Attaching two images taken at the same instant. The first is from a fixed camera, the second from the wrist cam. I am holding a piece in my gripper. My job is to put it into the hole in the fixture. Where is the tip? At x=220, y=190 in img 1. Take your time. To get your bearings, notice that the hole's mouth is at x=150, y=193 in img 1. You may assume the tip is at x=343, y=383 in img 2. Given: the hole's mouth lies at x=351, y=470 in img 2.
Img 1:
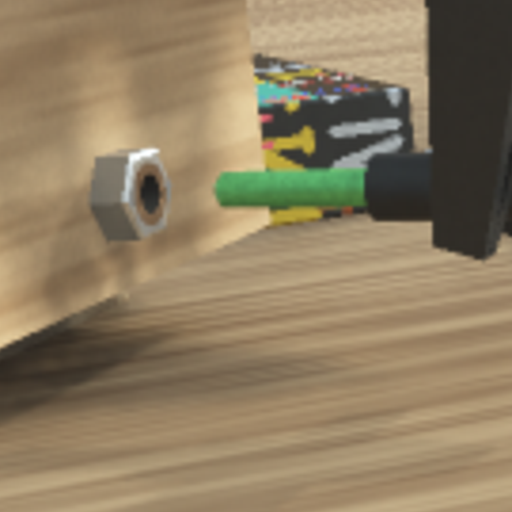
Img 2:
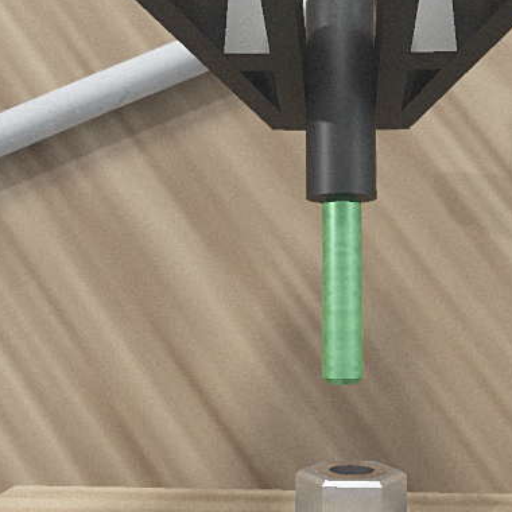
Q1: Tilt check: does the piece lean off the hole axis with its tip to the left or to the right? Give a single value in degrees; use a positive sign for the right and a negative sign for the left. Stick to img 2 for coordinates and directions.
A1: 1

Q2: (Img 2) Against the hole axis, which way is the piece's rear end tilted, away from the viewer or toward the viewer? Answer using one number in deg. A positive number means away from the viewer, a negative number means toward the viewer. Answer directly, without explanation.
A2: 1

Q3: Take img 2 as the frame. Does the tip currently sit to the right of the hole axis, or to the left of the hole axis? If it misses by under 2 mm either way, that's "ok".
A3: ok

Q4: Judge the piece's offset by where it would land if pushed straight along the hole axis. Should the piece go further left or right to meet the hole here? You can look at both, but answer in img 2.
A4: right
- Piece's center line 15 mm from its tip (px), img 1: x=350, y=187
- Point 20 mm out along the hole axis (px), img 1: x=319, y=188
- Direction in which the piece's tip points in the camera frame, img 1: [-0.96, 0.01, 0.29]
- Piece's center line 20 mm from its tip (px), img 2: x=341, y=179
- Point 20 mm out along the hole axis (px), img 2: x=353, y=258
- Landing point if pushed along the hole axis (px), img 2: x=341, y=470
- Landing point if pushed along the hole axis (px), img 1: x=154, y=192

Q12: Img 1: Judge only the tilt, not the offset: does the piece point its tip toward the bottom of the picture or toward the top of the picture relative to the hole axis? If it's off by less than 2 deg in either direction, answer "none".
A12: none

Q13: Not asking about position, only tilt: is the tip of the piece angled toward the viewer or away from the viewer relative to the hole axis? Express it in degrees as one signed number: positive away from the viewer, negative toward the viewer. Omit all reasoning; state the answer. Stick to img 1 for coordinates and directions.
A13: -1

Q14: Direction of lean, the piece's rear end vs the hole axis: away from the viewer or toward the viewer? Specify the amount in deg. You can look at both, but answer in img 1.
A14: 1 deg away
